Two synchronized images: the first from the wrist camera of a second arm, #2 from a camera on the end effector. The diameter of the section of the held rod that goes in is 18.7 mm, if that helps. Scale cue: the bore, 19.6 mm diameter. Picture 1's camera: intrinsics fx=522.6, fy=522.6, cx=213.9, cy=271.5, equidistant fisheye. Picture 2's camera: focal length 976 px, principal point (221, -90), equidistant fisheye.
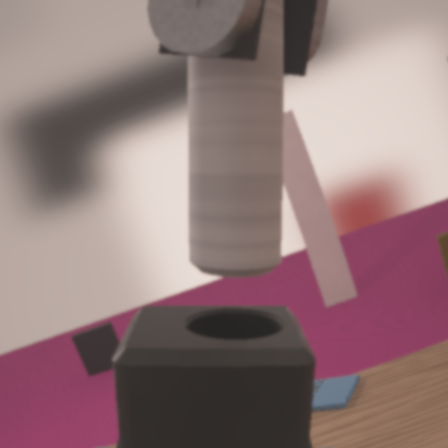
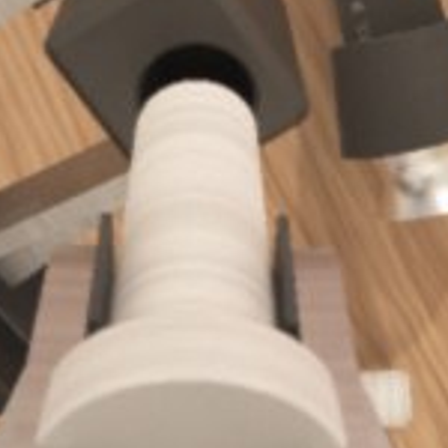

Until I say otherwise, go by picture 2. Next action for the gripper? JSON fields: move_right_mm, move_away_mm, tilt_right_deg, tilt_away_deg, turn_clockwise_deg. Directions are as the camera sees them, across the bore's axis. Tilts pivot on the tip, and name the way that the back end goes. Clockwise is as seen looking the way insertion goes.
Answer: {"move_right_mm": 0.0, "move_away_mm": 0.0, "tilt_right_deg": 0, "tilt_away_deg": 0, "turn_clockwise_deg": 0}
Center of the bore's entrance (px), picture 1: (234, 322)
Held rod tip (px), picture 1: (234, 269)
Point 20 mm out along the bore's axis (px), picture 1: (235, 226)
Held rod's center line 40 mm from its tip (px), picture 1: (235, 69)
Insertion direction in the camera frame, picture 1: [0.00, 0.98, 0.22]
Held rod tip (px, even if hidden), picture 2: (196, 130)
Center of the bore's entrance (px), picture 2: (196, 100)
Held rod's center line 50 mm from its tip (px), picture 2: (193, 324)
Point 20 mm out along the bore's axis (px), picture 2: (195, 155)
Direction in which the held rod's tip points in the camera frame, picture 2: [-0.02, -0.24, 0.97]
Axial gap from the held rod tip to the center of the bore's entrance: 11 mm
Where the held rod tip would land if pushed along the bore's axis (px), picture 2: (196, 100)
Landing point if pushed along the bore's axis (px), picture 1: (234, 322)
